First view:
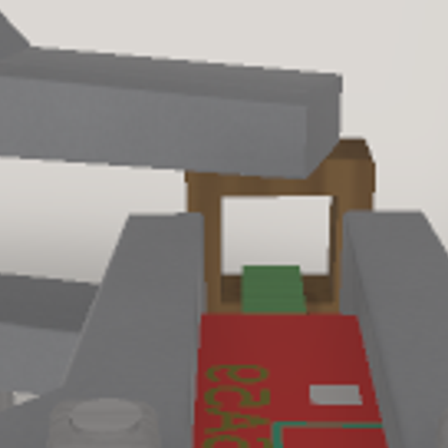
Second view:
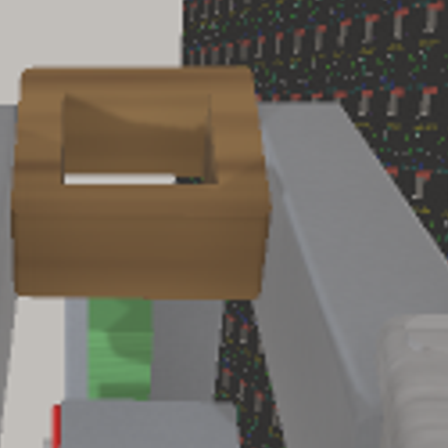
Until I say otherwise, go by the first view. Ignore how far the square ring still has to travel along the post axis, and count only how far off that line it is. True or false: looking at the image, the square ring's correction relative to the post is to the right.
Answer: False
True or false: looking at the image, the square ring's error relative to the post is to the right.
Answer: True
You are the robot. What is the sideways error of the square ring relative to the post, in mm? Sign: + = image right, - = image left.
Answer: +1 mm
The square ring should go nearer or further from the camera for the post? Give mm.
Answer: Further, 1 mm.
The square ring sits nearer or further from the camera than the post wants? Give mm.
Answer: Nearer, 1 mm.
